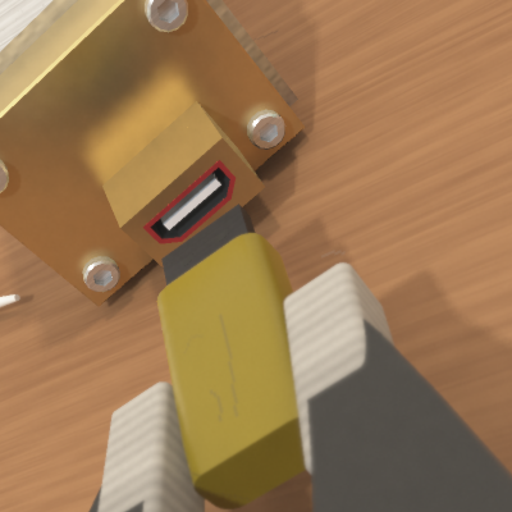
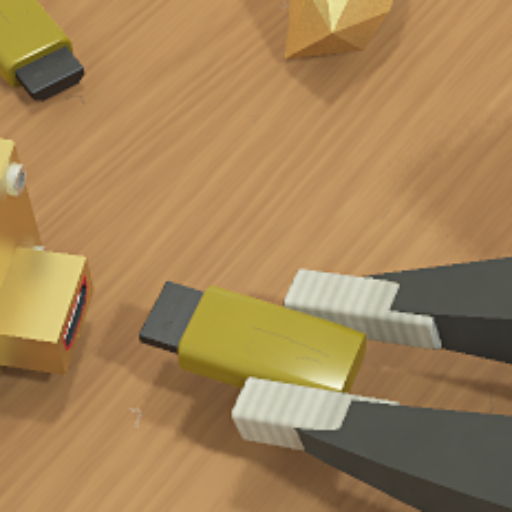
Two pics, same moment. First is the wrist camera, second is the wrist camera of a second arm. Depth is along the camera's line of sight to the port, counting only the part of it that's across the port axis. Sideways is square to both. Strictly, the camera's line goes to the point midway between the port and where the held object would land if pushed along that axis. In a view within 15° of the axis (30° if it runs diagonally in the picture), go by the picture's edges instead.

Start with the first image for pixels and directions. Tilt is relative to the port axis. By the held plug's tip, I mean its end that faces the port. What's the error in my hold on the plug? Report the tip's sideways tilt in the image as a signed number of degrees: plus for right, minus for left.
9°
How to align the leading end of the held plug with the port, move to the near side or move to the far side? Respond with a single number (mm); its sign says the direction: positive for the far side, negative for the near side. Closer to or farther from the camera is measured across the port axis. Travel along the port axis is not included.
4.2
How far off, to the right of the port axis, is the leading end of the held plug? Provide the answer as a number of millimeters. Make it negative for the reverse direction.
-0.4
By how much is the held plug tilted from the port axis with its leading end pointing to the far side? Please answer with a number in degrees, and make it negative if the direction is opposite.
-3
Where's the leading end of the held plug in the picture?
(208, 240)
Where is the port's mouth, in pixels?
(193, 207)
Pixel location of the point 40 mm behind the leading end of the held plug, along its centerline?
(262, 448)
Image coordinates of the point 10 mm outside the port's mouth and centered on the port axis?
(210, 237)
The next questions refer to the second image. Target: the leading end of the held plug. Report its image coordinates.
(153, 313)
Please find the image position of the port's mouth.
(76, 315)
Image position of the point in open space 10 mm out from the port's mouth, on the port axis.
(123, 322)
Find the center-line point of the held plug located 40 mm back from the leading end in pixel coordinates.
(340, 371)
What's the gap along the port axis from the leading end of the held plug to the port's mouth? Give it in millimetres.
16.7 mm
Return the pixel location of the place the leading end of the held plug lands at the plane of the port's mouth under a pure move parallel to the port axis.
(73, 301)
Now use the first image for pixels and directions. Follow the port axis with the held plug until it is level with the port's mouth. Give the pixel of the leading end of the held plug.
(179, 188)
